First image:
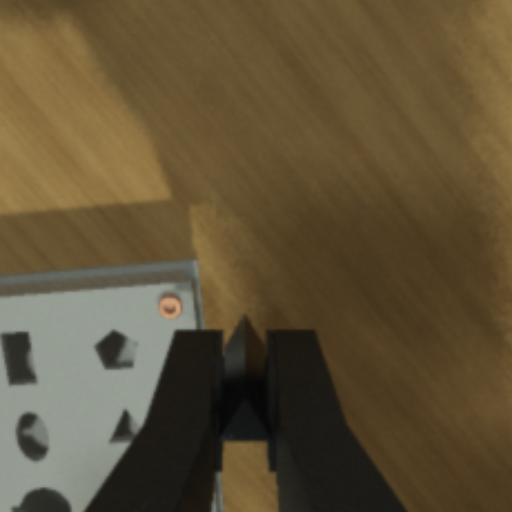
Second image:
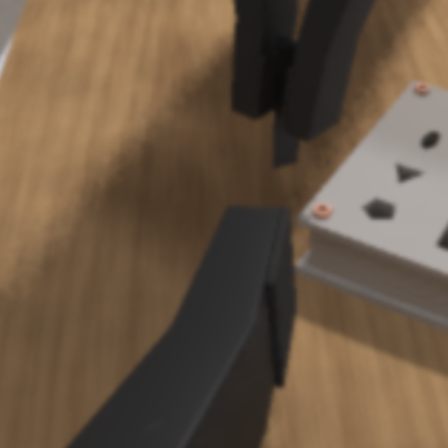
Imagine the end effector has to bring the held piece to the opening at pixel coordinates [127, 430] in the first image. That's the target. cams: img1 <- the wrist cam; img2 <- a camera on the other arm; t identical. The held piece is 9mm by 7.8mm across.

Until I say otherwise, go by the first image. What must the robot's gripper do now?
Turn the held piece 4.7° anticlockwise, as seen from its tail end. Shift the held piece 22.5 mm to the left and 35.1 mm further from the camera. Then push it straight in.
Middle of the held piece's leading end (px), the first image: (244, 334)
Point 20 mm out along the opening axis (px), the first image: (112, 475)
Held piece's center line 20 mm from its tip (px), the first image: (244, 371)
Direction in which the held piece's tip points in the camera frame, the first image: [0.04, -0.24, 0.97]
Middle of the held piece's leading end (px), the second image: (281, 161)
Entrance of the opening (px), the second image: (406, 172)
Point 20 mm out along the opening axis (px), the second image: (413, 122)
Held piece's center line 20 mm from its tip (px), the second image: (283, 107)
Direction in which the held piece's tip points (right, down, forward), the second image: [-0.08, 0.83, 0.55]
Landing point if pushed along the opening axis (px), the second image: (280, 185)
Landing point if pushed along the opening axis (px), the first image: (244, 320)
